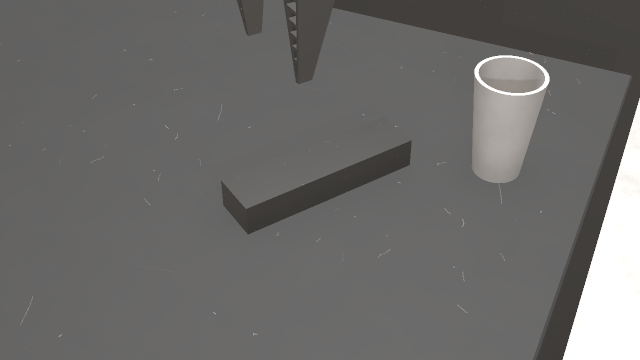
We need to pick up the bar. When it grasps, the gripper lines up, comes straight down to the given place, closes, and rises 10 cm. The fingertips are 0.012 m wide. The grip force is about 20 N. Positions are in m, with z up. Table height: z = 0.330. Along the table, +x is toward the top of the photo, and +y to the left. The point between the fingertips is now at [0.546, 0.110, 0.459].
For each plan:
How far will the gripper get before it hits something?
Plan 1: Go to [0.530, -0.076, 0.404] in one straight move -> About 0.183 m
